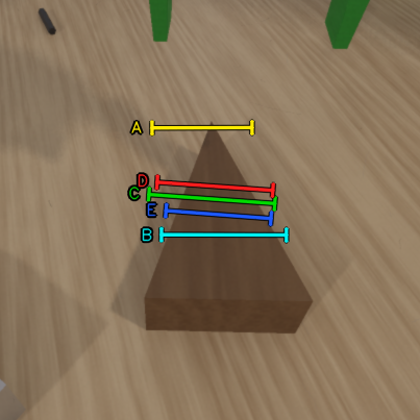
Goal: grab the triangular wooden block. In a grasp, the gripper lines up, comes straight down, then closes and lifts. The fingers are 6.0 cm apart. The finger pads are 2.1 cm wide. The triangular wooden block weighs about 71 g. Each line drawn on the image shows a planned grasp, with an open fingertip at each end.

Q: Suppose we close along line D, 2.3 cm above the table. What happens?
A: It's held firmly, and lifts cleanly.
